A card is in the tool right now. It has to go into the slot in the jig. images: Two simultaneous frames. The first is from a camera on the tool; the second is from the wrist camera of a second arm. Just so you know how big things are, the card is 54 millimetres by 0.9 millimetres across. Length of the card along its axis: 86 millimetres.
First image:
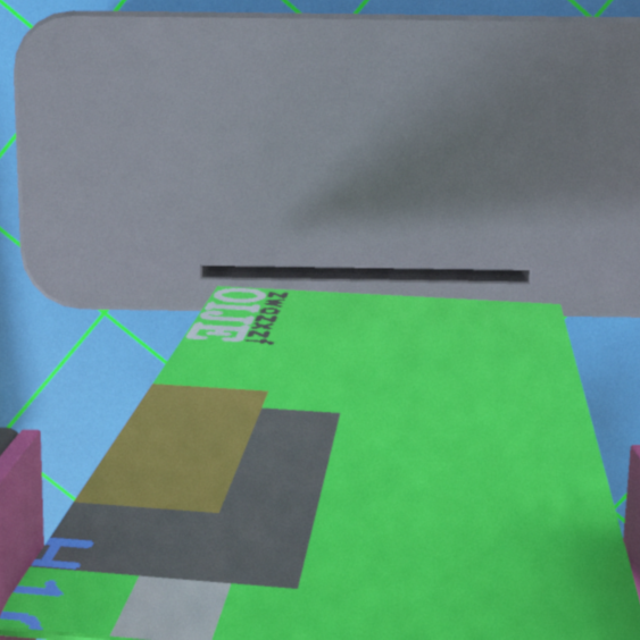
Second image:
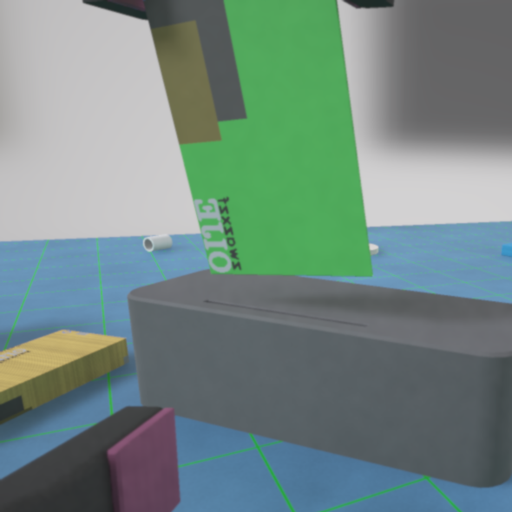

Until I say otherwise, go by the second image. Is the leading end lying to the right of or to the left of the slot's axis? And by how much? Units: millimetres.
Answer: Right, 1.8 mm
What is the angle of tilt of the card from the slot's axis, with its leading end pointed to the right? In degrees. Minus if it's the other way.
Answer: 8.5
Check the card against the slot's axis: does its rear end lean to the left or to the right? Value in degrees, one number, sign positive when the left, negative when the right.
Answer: 8.5
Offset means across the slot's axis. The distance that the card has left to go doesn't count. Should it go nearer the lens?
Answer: No
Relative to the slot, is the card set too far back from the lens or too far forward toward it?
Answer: Too far forward toward the lens, 2.6 mm.
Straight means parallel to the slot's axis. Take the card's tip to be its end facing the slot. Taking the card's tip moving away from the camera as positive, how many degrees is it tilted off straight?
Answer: 2.2°
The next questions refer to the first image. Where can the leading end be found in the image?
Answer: [385, 297]
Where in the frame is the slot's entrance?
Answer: [365, 274]
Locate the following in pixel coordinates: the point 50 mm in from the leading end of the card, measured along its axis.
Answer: [356, 447]
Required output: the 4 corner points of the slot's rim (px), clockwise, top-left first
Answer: [204, 265], [528, 270], [527, 282], [204, 277]
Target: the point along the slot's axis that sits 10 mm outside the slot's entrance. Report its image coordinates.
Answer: [366, 287]
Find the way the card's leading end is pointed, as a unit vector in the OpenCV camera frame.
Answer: [0.11, -0.28, 0.95]
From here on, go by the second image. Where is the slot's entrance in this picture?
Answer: [282, 312]
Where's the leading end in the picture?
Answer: [287, 275]
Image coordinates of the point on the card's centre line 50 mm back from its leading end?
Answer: [250, 86]
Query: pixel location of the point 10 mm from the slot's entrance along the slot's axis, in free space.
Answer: [280, 279]
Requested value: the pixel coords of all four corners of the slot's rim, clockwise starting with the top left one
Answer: [204, 301], [209, 300], [367, 324], [364, 326]
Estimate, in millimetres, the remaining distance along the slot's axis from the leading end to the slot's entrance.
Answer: 11.9 mm
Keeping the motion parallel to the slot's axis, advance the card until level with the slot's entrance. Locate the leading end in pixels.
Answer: [288, 314]
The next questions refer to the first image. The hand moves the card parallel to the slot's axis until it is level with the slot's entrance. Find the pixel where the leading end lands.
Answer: [383, 280]
